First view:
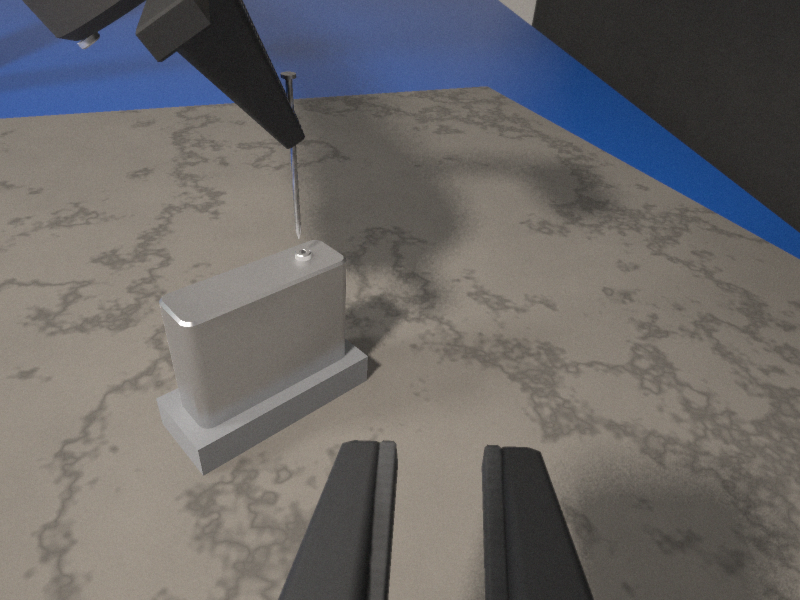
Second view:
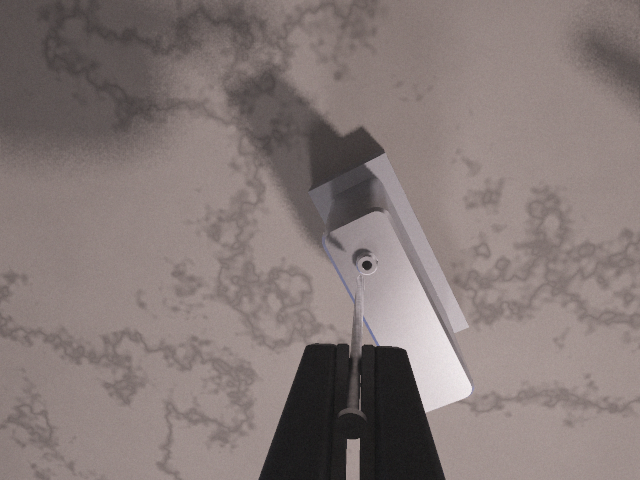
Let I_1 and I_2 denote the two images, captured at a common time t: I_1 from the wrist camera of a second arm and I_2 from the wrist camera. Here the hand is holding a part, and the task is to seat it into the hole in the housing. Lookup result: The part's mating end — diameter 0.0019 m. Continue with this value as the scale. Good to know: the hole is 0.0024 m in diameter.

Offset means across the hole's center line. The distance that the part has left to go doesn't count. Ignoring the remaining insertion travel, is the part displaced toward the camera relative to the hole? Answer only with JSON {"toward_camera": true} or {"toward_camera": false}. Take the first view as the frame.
{"toward_camera": false}
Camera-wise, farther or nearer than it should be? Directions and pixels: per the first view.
Farther
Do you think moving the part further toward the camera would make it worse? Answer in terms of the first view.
No
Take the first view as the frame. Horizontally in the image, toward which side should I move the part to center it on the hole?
The right.
